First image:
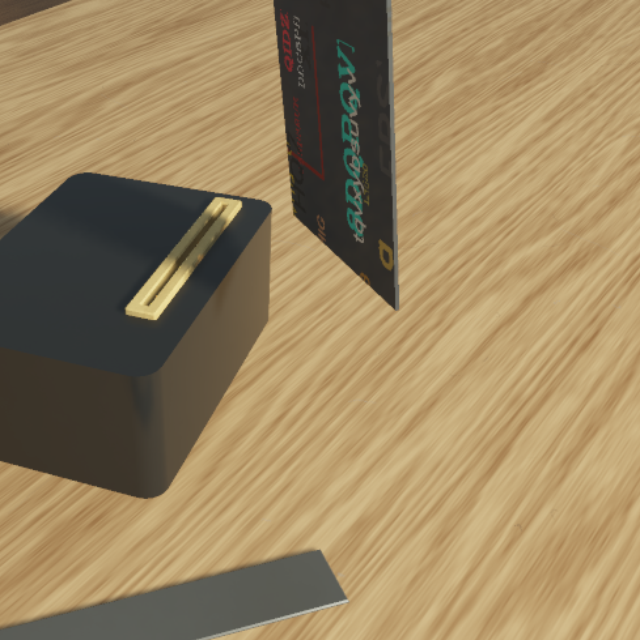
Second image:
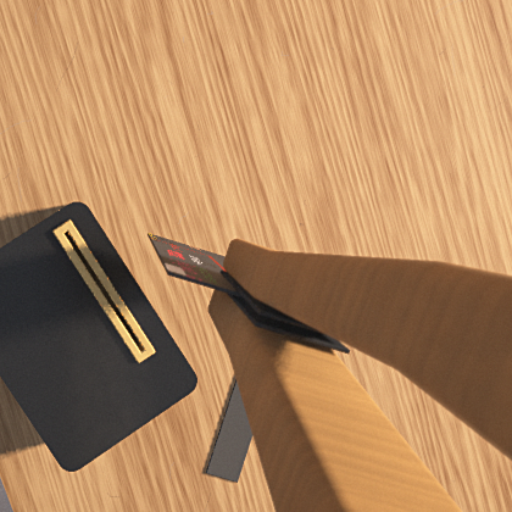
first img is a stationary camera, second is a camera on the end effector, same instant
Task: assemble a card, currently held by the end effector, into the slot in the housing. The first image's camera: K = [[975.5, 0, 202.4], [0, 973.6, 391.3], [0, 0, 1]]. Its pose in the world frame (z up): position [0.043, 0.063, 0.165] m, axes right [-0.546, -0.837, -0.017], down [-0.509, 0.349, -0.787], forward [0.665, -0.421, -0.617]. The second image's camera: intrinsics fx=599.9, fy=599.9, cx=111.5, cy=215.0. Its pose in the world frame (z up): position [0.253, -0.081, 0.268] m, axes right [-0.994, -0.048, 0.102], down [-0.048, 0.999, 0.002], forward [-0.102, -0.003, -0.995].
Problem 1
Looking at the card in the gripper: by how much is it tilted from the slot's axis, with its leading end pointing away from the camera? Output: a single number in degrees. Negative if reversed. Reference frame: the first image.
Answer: -2
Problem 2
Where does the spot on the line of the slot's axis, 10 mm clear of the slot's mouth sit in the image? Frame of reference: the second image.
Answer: (107, 295)
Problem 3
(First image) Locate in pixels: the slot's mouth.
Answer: (188, 249)
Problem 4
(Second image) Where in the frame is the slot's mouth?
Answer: (104, 292)
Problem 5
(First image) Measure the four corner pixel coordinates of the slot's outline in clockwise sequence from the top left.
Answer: (221, 203), (227, 204), (149, 303), (142, 302)
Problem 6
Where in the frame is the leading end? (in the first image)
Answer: (341, 258)
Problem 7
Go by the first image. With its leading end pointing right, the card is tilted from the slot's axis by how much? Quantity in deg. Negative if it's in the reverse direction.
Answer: +7
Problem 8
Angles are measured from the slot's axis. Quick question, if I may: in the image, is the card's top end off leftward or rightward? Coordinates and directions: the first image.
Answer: It is off 7° leftward.
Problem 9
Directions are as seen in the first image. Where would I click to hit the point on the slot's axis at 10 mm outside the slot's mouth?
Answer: (187, 214)
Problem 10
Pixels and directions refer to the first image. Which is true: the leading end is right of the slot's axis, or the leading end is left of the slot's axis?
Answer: right
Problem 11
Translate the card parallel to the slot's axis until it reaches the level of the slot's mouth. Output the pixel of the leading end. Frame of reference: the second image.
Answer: (209, 253)
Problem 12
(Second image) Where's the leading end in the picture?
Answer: (216, 255)
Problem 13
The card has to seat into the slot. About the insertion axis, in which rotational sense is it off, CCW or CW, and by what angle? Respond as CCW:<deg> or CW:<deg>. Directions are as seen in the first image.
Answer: CCW:40
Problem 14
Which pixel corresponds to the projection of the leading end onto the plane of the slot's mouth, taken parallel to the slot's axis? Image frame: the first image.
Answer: (338, 299)
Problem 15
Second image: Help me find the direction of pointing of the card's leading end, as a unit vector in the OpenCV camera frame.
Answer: [0.00, -0.07, 1.00]
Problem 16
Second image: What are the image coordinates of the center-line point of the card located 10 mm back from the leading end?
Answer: (221, 258)
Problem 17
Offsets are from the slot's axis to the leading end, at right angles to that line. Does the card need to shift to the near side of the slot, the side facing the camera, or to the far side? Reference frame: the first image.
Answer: far
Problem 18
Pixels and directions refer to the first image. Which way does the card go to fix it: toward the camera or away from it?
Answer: Away from the camera, 22.5 mm.
